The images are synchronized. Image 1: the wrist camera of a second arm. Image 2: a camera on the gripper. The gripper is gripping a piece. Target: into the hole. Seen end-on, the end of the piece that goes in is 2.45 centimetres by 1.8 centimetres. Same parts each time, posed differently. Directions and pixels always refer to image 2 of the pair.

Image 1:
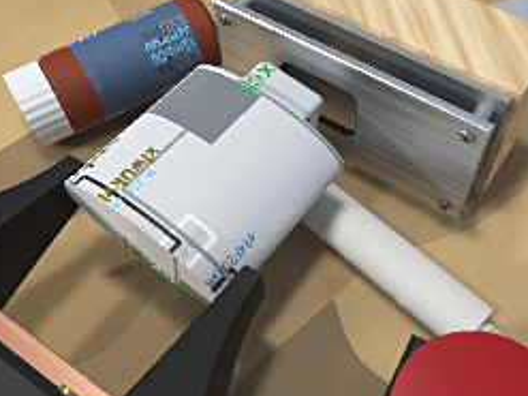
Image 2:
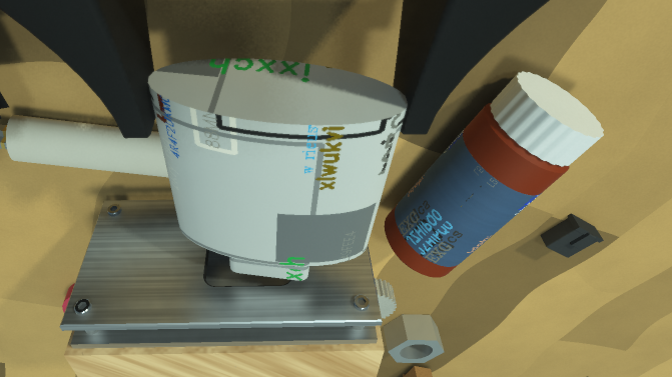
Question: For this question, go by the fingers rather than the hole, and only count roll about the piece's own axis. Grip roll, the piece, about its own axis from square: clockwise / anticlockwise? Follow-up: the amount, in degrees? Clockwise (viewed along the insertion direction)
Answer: clockwise, 8°
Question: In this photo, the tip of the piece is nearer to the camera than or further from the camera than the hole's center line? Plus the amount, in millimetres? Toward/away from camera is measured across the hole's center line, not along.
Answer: nearer, 3 mm

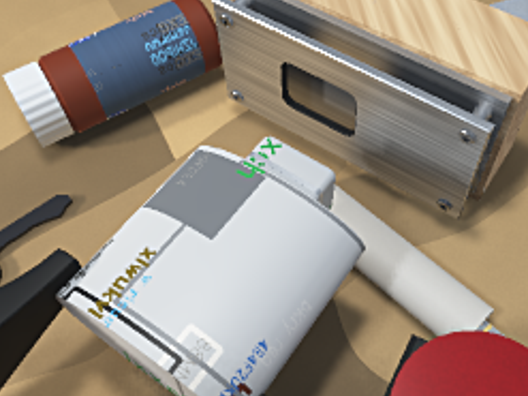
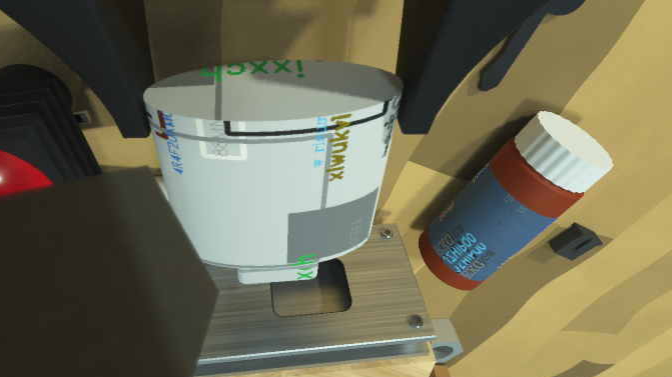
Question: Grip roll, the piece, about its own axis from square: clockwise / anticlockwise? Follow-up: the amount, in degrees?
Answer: anticlockwise, 4°
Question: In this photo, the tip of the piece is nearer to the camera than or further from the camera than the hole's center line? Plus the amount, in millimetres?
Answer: nearer, 8 mm

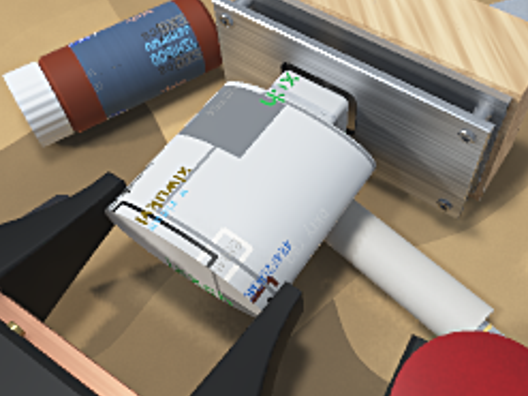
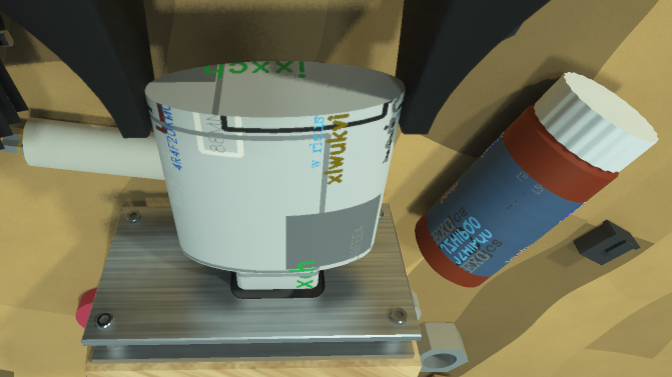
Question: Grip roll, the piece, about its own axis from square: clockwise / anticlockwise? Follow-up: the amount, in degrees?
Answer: 0°
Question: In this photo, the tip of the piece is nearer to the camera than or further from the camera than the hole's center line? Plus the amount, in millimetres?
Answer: 0 mm

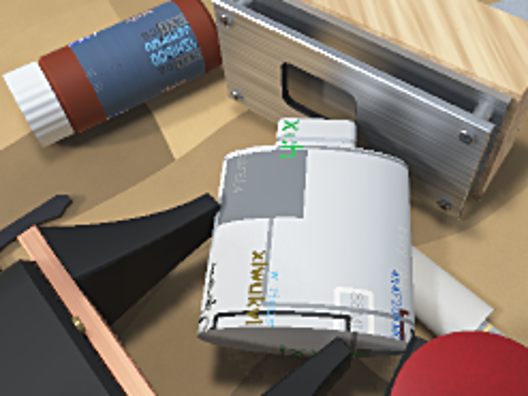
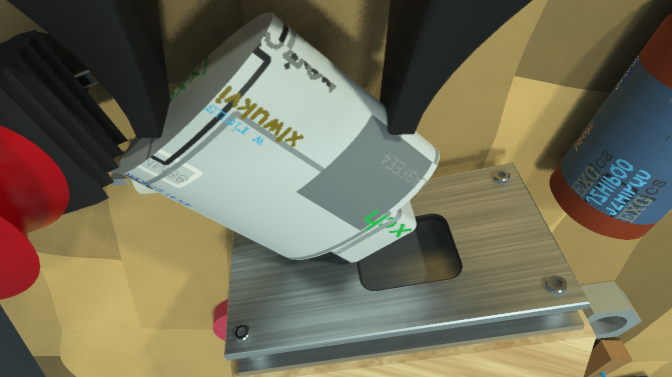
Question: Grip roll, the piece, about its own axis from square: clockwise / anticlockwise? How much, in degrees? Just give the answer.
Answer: anticlockwise, 1°
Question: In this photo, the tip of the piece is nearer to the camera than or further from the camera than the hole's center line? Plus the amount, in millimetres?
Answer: further, 5 mm

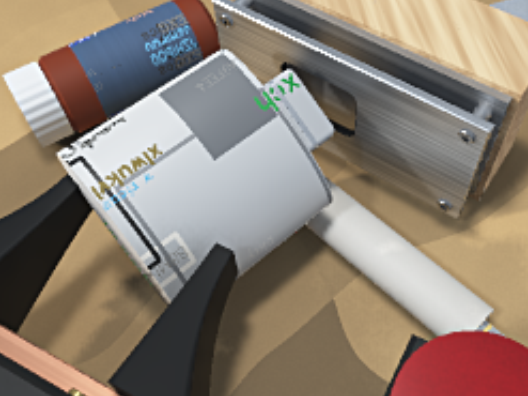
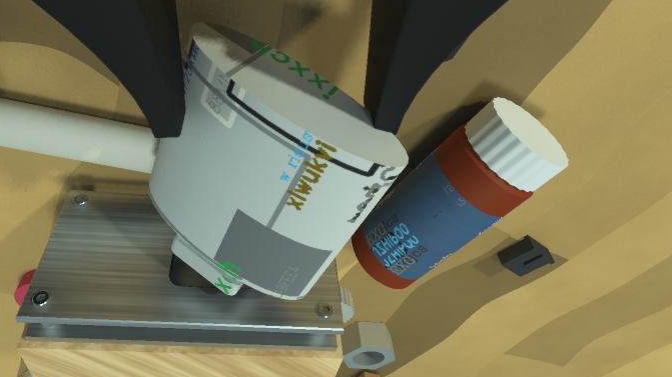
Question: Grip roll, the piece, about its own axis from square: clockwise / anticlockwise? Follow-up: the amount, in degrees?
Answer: clockwise, 31°
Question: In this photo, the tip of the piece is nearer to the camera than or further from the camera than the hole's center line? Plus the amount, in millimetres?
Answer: nearer, 5 mm

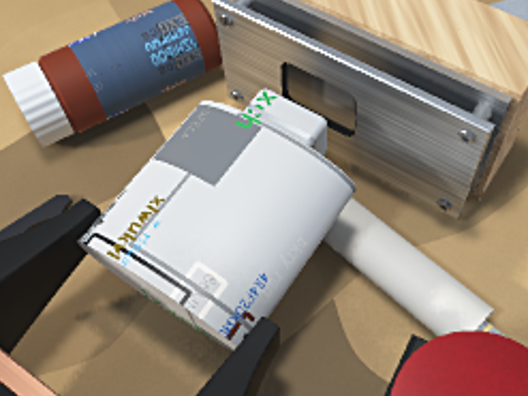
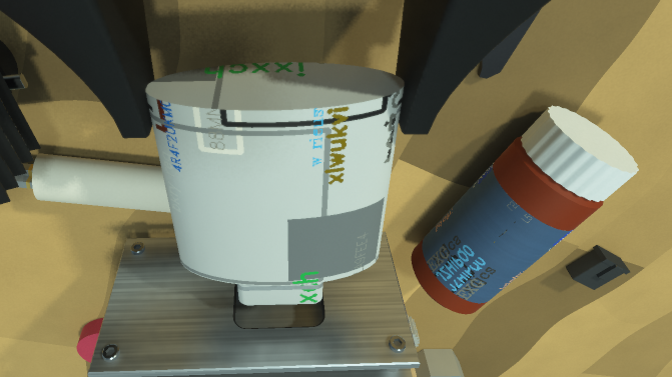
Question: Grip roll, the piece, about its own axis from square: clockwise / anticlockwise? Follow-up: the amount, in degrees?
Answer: 0°
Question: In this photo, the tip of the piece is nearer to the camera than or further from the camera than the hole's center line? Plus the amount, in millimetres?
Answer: nearer, 2 mm
